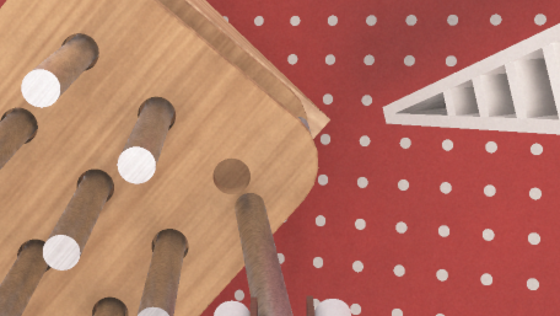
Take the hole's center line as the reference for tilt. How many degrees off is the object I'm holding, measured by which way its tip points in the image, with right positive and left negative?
-5°
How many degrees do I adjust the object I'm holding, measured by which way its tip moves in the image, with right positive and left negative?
5°
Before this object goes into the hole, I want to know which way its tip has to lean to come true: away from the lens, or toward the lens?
Away from the lens
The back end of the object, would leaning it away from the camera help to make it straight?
No
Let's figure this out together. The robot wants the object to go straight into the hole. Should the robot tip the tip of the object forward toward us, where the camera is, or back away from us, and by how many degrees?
Back away from us, 8 degrees.
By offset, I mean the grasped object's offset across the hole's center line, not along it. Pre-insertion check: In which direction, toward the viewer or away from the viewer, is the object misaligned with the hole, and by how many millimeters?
Away from the viewer, 6.7 mm
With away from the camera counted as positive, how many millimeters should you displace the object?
-6.7 mm
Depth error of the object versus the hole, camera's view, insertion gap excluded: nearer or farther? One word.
farther
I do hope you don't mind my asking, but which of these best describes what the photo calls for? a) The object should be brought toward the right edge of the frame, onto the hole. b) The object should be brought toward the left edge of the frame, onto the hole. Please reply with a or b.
b
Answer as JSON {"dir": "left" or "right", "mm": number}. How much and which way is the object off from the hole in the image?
{"dir": "right", "mm": 4.0}
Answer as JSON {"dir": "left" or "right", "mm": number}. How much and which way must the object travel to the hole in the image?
{"dir": "left", "mm": 4.0}
